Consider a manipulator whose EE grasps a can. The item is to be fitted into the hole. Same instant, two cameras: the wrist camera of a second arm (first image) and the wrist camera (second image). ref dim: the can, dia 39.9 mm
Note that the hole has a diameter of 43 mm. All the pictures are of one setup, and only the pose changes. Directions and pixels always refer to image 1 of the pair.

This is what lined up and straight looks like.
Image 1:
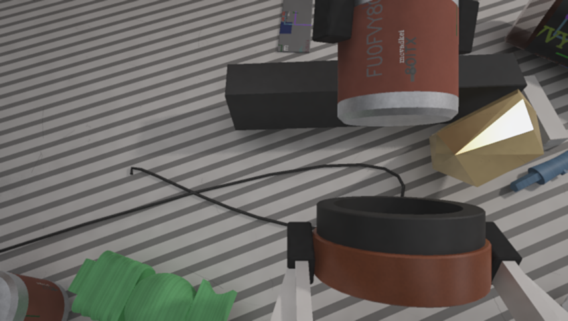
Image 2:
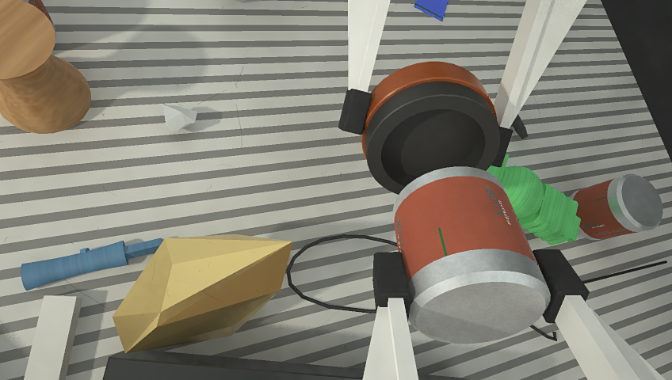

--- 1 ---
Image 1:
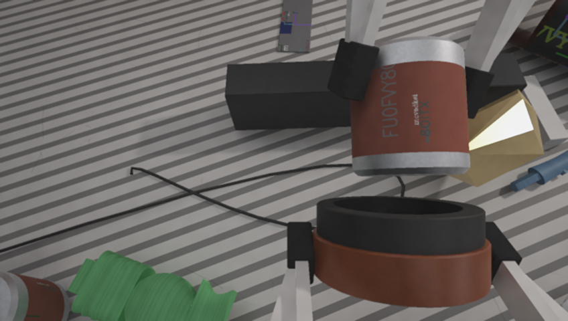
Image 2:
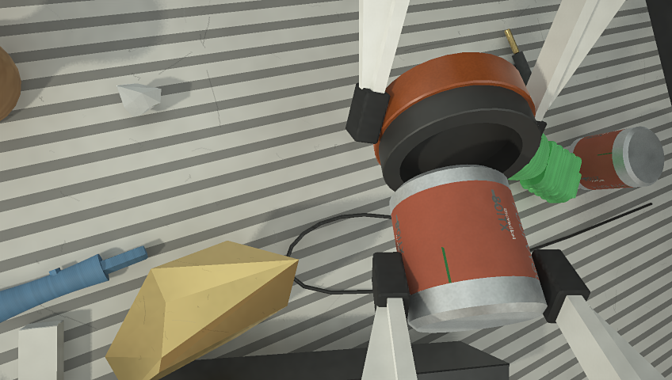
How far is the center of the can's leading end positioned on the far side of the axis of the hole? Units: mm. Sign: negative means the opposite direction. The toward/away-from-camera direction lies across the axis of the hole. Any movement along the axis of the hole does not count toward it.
5.6

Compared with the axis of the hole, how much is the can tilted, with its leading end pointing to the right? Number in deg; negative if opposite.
2

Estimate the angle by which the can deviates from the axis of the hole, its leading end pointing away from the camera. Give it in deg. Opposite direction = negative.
-4
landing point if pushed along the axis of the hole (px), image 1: (408, 203)

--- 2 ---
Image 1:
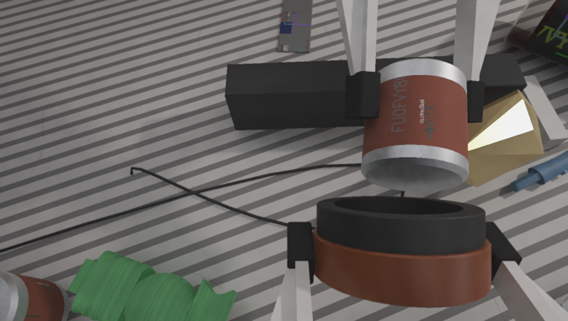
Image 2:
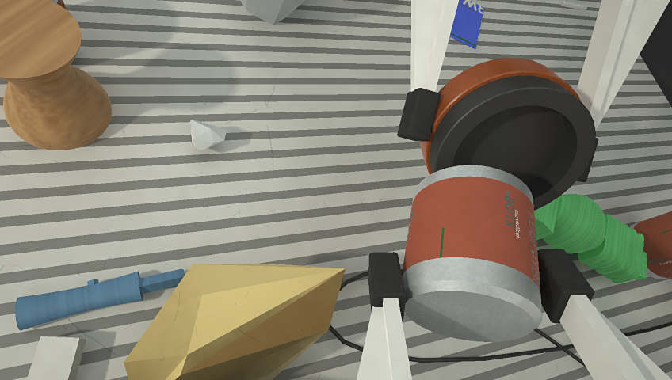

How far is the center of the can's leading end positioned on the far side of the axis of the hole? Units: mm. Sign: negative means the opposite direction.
17.7

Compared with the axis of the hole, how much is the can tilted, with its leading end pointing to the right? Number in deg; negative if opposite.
-2

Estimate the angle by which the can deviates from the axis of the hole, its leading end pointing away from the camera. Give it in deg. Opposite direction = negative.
-21
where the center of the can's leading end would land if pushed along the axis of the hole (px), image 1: (411, 199)
